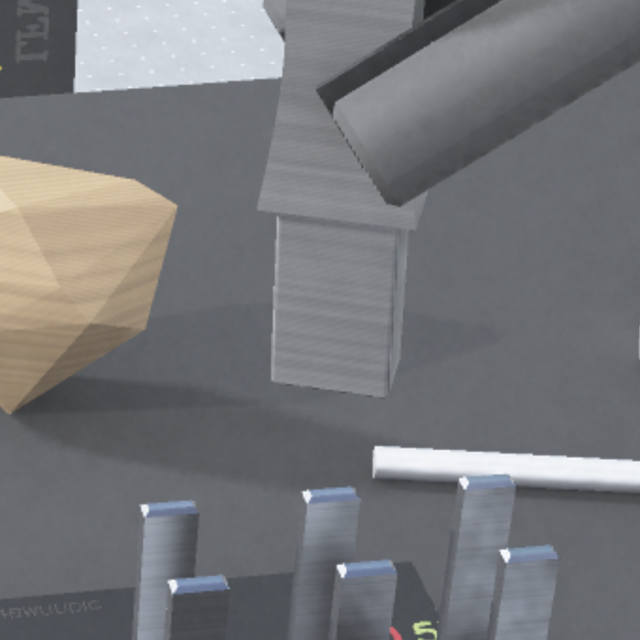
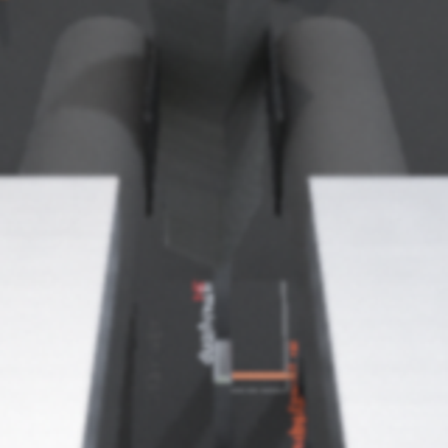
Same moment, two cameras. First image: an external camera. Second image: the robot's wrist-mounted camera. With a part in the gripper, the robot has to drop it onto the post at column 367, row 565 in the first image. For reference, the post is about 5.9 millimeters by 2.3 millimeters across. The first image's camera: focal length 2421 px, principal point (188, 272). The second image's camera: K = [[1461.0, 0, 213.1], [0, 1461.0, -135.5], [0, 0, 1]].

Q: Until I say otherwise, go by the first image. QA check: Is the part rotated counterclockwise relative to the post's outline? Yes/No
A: No
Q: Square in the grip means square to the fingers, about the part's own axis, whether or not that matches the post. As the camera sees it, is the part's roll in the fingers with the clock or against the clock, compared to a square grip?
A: with the clock
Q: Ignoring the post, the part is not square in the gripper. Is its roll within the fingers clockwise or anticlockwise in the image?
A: Clockwise
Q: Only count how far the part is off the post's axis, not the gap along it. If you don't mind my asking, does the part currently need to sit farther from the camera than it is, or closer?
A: farther
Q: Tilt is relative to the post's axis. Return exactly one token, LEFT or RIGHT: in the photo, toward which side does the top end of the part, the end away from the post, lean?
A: LEFT
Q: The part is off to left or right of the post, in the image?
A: Left
